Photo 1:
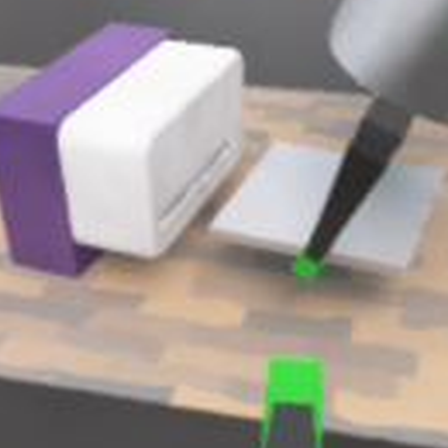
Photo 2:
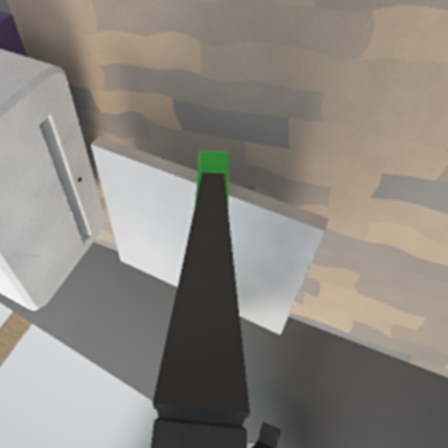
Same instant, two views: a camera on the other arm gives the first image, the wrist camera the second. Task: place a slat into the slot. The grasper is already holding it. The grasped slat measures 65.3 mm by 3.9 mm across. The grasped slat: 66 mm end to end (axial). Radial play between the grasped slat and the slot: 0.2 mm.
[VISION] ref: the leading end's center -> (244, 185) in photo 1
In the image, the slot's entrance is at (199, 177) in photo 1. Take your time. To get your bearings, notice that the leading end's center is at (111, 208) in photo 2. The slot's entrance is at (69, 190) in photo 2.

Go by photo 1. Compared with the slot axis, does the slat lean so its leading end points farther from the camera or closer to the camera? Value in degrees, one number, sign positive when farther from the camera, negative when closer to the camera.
0
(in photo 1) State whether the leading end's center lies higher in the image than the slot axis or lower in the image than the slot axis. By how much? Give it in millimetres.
Higher, 0.1 mm
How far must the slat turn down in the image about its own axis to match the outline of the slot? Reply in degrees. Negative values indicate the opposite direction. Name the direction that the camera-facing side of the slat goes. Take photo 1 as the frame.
0
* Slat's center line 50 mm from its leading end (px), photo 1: (380, 211)
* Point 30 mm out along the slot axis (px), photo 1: (276, 191)
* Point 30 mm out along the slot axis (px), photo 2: (142, 220)
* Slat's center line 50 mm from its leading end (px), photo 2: (249, 266)
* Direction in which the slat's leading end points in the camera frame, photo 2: [-0.90, -0.31, 0.31]
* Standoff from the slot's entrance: 17.7 mm
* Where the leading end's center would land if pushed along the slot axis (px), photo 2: (69, 190)
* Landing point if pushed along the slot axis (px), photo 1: (199, 177)
